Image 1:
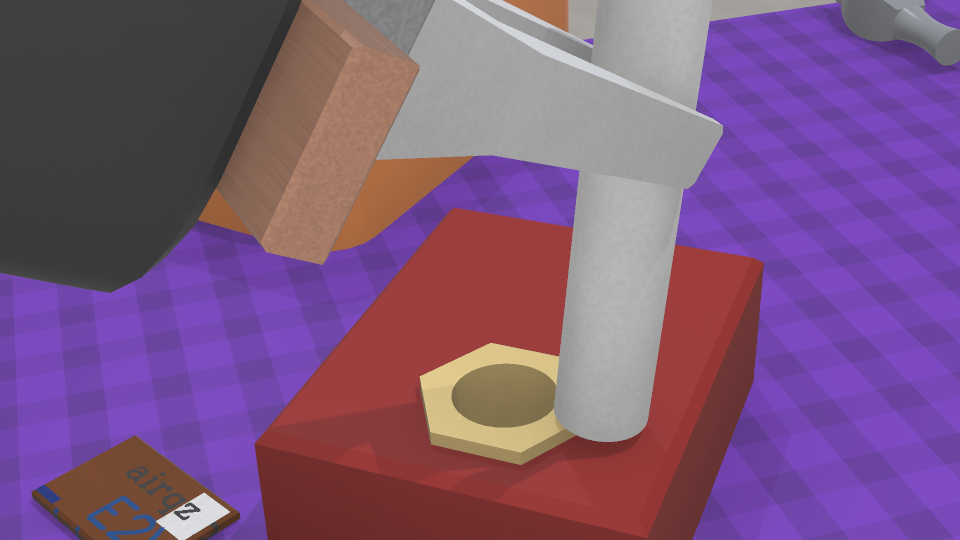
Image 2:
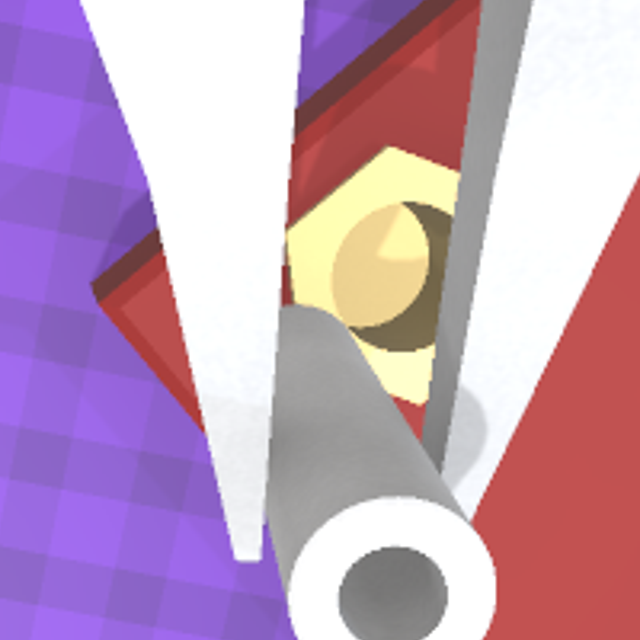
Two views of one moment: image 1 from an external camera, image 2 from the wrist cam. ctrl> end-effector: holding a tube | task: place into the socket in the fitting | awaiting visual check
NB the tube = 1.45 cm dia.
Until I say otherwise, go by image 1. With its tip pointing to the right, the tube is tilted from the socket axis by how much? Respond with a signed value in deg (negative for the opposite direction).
-5
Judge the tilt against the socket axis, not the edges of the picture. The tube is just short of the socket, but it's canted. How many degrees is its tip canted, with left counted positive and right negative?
+5°
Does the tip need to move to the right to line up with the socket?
No
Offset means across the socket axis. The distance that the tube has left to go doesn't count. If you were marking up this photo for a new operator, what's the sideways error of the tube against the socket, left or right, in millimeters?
Right, 14.9 mm
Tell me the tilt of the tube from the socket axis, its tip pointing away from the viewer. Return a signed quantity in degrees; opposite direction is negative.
1
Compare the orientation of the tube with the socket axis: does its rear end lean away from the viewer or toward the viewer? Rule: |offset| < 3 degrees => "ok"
ok
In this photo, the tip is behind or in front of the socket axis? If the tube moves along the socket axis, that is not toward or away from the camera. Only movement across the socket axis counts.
In front
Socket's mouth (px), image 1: (504, 394)
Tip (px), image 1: (600, 411)
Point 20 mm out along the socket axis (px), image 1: (502, 286)
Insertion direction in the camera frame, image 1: [0.03, 0.86, 0.51]
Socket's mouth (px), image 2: (405, 278)
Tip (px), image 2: (295, 367)
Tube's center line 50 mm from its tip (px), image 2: (343, 481)
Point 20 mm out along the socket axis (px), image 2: (446, 294)
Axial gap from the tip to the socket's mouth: 0.8 mm
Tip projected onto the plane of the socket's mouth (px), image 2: (294, 366)
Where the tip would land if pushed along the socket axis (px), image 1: (600, 415)
